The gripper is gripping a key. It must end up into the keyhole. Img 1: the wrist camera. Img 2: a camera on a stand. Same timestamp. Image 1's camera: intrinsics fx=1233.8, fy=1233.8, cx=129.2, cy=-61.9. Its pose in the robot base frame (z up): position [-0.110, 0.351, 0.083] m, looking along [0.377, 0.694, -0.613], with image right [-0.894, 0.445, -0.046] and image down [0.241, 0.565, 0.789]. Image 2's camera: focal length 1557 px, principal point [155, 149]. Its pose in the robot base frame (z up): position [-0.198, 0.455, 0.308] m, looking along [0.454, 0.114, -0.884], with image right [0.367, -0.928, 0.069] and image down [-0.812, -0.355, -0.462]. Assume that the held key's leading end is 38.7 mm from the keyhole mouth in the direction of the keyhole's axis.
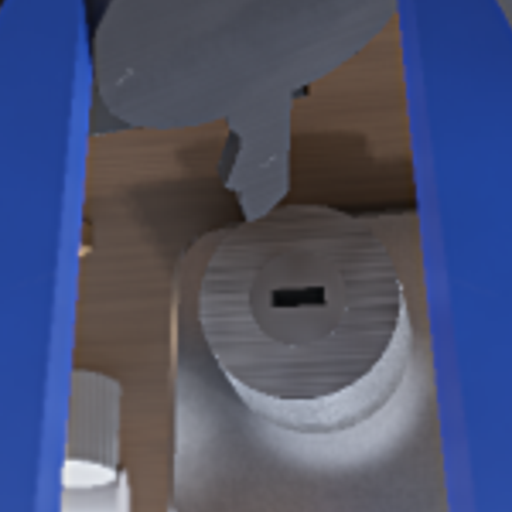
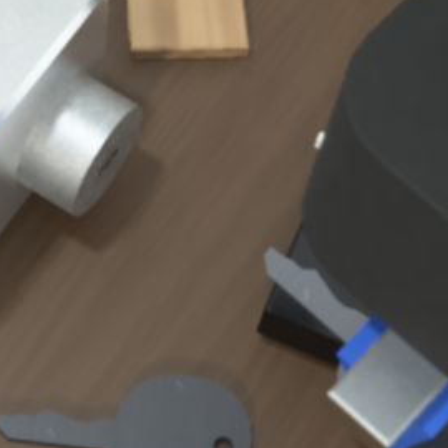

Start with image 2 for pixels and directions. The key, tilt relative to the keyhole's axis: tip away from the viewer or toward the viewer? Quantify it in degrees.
5 deg away

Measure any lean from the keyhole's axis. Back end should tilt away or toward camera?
away

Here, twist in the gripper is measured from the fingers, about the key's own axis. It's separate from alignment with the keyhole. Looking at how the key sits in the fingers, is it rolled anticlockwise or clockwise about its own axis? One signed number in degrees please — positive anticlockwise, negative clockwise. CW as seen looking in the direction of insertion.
24

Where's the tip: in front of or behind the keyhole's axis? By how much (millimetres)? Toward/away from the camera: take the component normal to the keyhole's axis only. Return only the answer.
6 mm in front

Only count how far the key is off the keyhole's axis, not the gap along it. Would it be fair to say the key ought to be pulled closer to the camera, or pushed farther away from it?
pushed

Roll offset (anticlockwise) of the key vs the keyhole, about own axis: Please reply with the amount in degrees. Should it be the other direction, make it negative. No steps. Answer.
24

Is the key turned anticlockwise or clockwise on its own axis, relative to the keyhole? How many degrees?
24 deg anticlockwise

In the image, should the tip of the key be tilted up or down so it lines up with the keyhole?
down

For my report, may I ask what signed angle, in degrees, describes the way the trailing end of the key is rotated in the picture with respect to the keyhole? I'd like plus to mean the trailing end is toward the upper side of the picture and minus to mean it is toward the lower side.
-10°
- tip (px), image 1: [252, 209]
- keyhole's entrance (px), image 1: [297, 297]
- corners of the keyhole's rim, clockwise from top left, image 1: [270, 289], [324, 286], [325, 304], [271, 308]
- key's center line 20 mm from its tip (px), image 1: [251, 113]
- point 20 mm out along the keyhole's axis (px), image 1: [269, 233]
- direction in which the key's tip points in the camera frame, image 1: [0.08, 0.61, 0.79]
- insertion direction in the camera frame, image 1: [0.27, 0.60, 0.75]
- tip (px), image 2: [268, 251]
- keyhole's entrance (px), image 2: [108, 161]
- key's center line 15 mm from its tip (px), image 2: [325, 301]
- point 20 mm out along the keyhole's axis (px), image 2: [190, 210]
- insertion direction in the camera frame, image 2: [-0.84, -0.50, 0.20]
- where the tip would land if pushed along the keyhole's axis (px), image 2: [105, 153]
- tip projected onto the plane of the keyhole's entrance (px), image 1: [311, 341]

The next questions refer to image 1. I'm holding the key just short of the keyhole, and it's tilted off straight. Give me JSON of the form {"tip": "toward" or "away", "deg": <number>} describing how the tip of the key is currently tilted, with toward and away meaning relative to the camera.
{"tip": "away", "deg": 4}

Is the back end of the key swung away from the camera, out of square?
No

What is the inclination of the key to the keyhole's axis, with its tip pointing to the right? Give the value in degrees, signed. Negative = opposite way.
-10
